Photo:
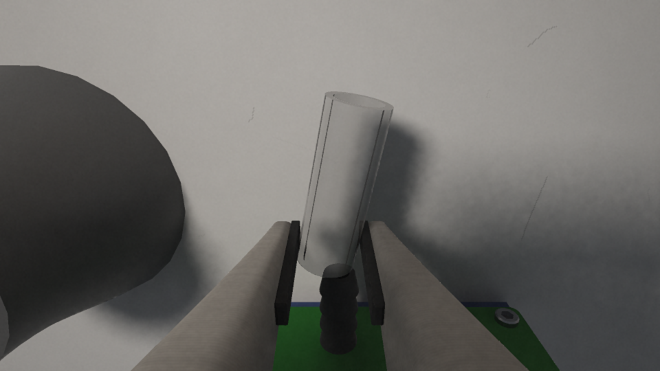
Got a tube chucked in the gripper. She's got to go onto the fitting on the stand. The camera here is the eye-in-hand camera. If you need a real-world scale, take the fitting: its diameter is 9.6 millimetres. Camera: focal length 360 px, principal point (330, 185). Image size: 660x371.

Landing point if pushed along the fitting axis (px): (325, 275)

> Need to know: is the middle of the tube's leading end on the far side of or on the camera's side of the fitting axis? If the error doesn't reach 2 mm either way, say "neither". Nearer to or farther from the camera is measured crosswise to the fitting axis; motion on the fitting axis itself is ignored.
neither

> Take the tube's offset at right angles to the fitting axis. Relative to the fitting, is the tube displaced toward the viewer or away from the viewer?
Toward the viewer
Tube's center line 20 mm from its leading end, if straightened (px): (324, 178)
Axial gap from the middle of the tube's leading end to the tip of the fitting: 4 mm

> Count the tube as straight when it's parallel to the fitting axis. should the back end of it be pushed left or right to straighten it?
left
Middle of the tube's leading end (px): (325, 259)
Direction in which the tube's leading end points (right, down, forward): [-0.18, 0.90, 0.40]

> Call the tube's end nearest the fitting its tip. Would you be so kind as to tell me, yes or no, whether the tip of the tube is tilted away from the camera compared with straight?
Yes

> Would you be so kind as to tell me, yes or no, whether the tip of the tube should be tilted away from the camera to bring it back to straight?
No
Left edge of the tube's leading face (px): (296, 255)

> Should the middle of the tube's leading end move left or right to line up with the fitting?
Right

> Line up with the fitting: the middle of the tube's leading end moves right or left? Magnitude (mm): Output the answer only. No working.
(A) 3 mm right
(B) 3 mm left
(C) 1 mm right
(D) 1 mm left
A
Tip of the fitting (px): (339, 272)
